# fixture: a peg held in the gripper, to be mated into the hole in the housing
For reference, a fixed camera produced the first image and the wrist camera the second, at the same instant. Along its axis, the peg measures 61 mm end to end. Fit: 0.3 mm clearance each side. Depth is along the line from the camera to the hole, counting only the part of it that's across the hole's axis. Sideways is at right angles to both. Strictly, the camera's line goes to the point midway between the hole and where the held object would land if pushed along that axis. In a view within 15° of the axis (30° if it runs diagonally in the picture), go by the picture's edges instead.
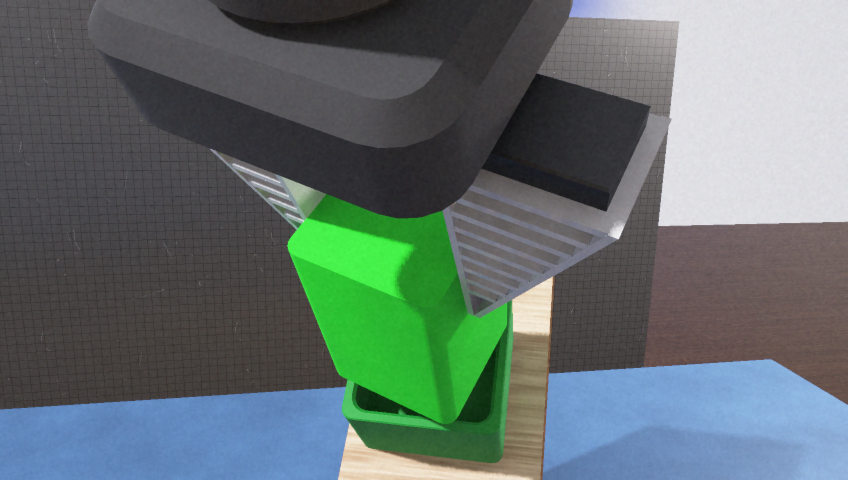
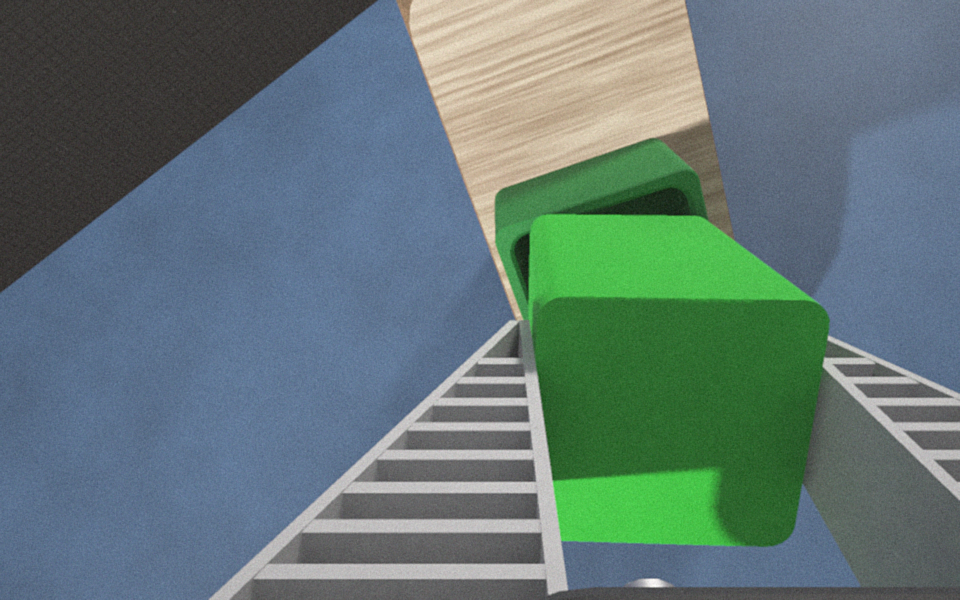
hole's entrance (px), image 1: (429, 350)
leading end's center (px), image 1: (422, 343)
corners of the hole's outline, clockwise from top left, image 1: (376, 286), (501, 296), (488, 423), (352, 407)
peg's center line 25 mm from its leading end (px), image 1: (414, 298)
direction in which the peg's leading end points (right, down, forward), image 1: [0.09, 0.62, 0.78]
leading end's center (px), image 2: (615, 301)
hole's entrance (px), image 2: (618, 290)
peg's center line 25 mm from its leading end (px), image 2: (632, 340)
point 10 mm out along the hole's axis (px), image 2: (625, 308)
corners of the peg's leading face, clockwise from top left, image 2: (530, 214), (713, 216), (695, 382), (526, 379)
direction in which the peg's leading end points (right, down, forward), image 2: [0.04, -0.31, 0.95]
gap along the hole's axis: 5.0 mm
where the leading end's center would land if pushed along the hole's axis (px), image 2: (612, 292)
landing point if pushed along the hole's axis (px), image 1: (424, 350)

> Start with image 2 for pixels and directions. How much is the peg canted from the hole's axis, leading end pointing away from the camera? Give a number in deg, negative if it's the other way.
7

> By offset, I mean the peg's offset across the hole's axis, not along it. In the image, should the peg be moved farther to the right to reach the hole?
Yes

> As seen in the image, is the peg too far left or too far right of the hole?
Too far left

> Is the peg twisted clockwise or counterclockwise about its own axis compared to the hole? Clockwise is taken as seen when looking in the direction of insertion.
clockwise

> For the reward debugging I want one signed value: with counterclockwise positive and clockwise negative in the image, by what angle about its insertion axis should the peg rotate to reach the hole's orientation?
19°
